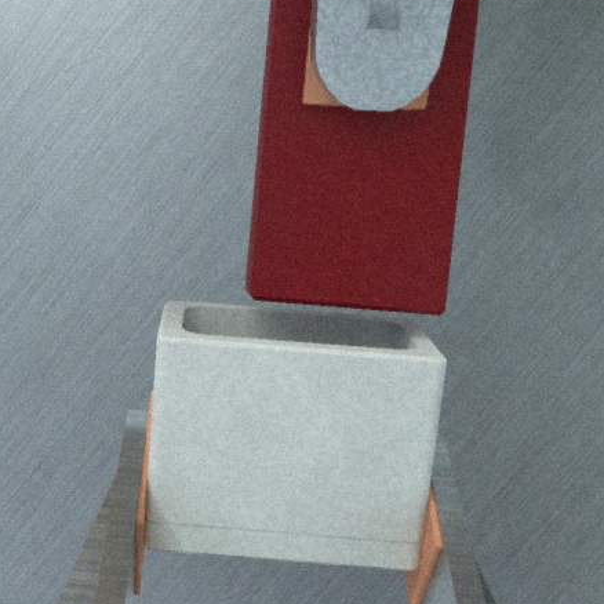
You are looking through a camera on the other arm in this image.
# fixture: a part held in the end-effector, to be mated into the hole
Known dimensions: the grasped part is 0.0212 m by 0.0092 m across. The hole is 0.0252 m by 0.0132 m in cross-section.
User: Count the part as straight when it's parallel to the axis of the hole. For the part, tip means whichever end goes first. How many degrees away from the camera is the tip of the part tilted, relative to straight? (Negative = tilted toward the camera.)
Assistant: -7°
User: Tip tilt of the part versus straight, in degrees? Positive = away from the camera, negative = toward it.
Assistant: -7°
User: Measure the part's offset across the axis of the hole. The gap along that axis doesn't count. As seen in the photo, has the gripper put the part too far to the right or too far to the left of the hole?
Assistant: It has put it too far to the right.
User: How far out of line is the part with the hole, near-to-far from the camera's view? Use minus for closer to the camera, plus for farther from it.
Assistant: +2.2 mm
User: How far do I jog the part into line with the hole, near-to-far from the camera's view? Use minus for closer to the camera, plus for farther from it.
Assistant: -2.2 mm
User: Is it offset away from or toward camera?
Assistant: Away
